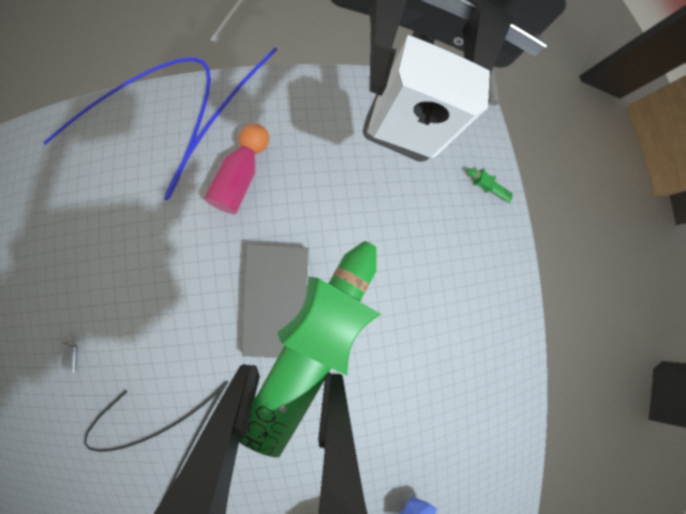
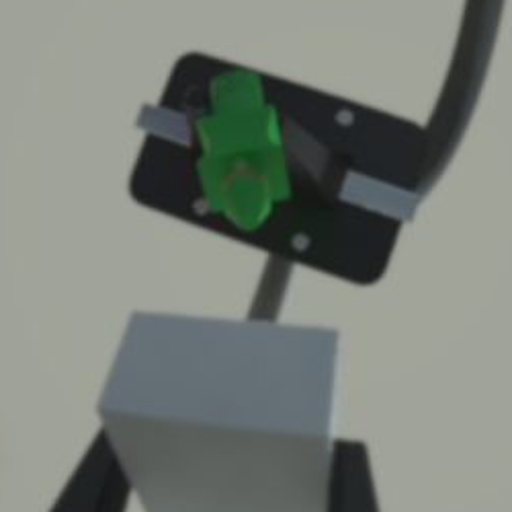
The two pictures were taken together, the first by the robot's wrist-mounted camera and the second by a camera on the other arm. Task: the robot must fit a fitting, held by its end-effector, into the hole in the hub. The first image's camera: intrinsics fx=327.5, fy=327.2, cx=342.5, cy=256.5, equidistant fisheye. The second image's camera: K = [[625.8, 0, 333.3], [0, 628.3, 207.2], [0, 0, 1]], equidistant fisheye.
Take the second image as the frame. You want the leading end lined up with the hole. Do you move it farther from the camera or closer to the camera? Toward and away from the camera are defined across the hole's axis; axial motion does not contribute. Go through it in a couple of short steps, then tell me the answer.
Leading end at [249, 222], hole at [252, 423]
Gap along the axis ≈ 37.0 mm
Pushed straight in, it lands at [204, 393]
Its miss has a component of 19.0 px closer to the camera
Scale that way ≈ 3.79 px/mm
Offset = 19.0 / 3.79 = 5.0 mm
Answer: farther

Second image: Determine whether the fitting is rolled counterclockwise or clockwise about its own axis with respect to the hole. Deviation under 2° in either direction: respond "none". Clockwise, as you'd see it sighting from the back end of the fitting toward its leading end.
clockwise
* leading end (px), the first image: [370, 244]
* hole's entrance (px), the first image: [431, 112]
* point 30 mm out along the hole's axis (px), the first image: [410, 218]
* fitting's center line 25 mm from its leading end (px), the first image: [318, 339]
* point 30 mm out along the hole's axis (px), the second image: [278, 278]
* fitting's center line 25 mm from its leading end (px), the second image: [241, 147]
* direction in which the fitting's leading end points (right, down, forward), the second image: [0.17, 0.62, -0.77]
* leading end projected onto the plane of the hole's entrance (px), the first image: [401, 116]

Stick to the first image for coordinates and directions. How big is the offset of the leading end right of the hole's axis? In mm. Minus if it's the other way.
-7.5

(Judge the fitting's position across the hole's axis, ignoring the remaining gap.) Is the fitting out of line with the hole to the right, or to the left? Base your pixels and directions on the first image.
left

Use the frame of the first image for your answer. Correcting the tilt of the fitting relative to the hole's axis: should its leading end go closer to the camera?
yes

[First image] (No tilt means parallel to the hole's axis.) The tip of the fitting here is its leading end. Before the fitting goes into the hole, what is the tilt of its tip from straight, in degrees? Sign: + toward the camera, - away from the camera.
-3°
